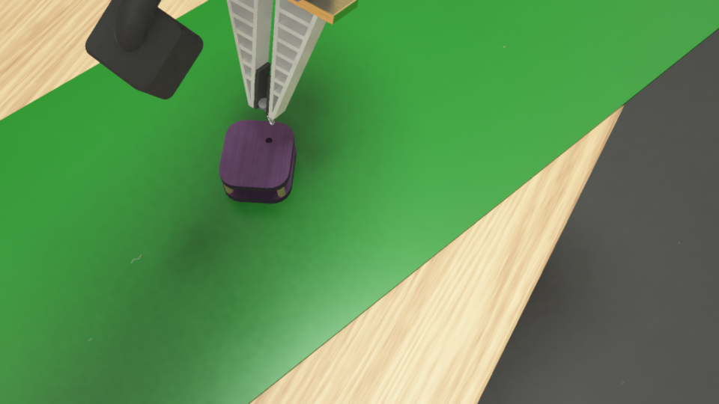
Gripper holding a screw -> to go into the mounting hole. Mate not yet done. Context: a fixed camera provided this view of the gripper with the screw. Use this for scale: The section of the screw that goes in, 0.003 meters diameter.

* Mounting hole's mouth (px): (269, 140)
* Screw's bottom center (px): (272, 122)
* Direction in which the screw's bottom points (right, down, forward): [0.09, 0.38, 0.92]
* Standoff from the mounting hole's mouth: 13.9 mm
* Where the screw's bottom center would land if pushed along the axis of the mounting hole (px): (274, 134)
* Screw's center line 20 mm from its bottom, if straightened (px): (268, 103)
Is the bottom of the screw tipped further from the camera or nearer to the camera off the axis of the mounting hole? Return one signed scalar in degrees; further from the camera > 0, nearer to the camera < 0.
5
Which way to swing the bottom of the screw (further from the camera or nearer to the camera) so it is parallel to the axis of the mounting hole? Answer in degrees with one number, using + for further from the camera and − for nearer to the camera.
-5
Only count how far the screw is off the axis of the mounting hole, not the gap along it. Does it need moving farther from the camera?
No.
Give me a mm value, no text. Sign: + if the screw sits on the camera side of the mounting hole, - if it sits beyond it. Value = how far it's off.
-3.6
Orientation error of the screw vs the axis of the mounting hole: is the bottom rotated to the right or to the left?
Right
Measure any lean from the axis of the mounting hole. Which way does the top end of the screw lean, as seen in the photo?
Left
